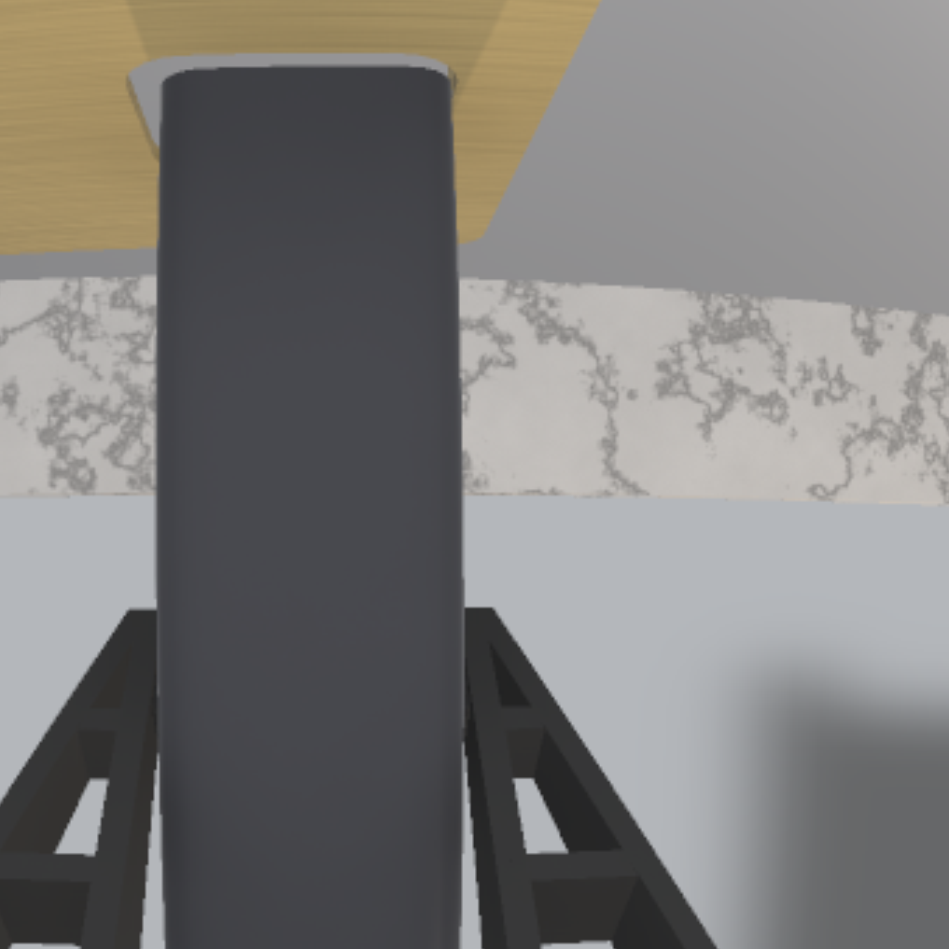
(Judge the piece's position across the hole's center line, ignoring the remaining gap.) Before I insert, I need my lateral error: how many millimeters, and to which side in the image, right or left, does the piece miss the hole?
2 mm, right
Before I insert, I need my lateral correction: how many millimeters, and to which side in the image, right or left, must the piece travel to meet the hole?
2 mm, left
